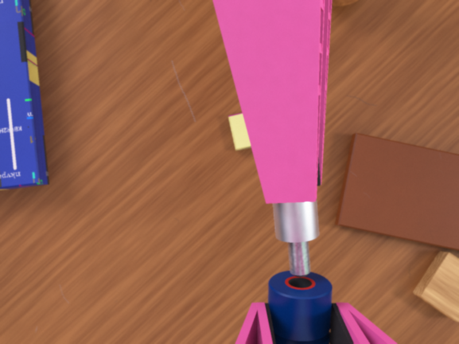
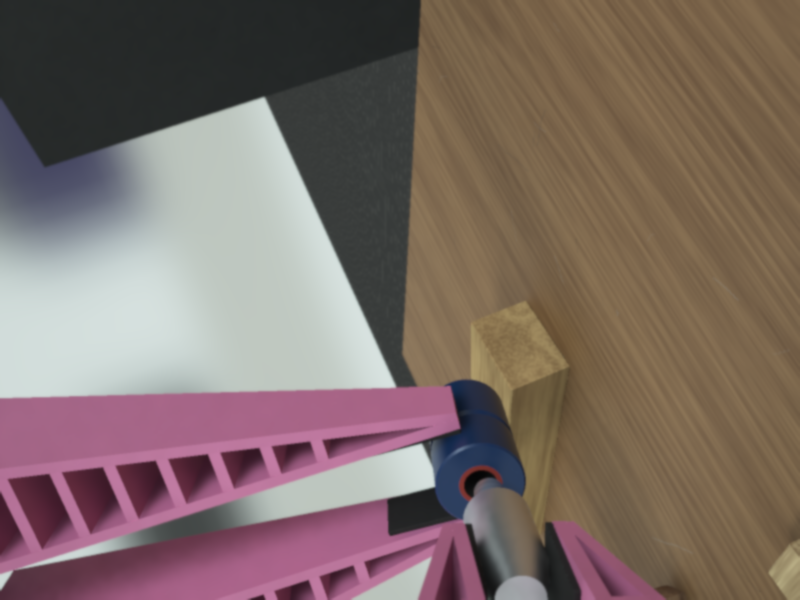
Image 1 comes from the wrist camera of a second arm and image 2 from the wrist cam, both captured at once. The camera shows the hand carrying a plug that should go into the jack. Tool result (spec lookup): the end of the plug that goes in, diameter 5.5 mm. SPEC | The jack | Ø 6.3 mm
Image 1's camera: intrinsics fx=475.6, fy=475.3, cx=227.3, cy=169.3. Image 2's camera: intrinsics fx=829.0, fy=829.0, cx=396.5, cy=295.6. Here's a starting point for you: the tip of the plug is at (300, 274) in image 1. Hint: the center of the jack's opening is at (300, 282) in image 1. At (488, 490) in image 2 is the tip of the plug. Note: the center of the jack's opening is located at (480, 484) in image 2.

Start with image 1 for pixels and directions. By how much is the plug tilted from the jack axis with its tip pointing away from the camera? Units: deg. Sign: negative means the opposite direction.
-1
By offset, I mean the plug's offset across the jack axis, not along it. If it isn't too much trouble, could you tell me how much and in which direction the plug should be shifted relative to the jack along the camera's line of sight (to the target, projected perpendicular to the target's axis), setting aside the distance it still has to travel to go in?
1 mm toward the camera
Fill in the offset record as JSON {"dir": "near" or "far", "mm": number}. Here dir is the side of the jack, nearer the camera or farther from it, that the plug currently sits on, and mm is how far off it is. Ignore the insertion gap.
{"dir": "far", "mm": 1}
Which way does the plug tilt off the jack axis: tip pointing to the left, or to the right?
right
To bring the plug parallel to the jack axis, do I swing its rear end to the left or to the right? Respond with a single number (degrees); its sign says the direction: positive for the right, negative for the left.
6
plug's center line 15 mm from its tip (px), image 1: (296, 220)
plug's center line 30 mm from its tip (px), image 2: (515, 580)
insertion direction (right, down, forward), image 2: [-0.02, -0.32, 0.95]
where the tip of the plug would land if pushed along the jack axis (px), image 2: (487, 484)
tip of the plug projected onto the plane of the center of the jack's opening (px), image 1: (300, 280)
